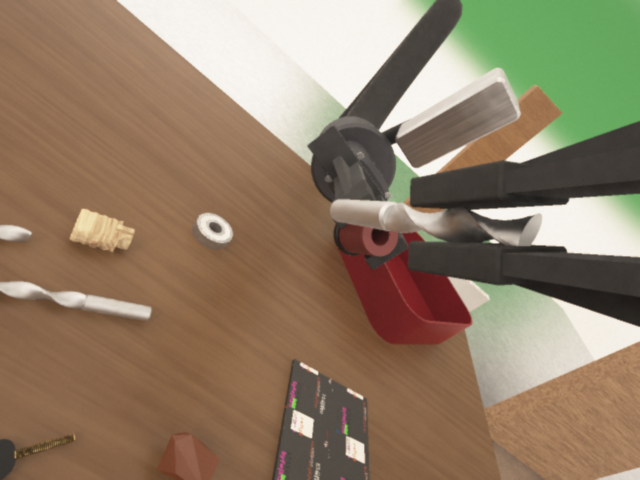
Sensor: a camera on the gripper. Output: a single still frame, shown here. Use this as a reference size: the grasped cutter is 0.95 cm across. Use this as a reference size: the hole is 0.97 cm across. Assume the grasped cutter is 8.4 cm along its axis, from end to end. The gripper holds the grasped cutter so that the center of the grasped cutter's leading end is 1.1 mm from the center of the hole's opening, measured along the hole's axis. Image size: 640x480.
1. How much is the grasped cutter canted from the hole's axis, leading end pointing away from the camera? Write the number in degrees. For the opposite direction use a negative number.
0.5
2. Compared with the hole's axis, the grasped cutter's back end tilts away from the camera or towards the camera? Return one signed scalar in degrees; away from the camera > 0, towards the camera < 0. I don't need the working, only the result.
-0.5
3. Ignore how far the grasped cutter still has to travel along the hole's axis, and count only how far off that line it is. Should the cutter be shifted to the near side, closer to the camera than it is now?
No
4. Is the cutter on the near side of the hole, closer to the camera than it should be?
Yes
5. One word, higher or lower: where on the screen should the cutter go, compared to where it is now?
lower
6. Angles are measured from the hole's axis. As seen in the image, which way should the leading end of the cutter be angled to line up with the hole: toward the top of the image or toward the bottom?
bottom
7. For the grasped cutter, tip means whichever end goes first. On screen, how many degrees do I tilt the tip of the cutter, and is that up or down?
5.5°, down
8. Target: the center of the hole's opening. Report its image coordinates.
(380, 235)
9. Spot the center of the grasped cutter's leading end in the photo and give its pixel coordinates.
(339, 210)
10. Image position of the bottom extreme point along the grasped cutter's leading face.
(339, 219)
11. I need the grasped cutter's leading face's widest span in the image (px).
18
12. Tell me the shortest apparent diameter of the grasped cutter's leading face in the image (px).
16
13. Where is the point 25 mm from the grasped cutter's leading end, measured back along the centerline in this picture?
(371, 214)
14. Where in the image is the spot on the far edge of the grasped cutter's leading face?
(347, 210)
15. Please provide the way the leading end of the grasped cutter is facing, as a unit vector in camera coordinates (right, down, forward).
[-0.40, -0.13, 0.91]
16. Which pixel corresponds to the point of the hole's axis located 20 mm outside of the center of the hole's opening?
(409, 236)
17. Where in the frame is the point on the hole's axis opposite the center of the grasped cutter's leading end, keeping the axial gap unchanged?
(382, 235)
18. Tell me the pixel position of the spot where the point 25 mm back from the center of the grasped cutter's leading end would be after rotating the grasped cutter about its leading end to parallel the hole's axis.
(371, 207)
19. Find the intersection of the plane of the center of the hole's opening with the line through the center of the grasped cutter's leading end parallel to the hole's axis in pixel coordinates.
(338, 210)
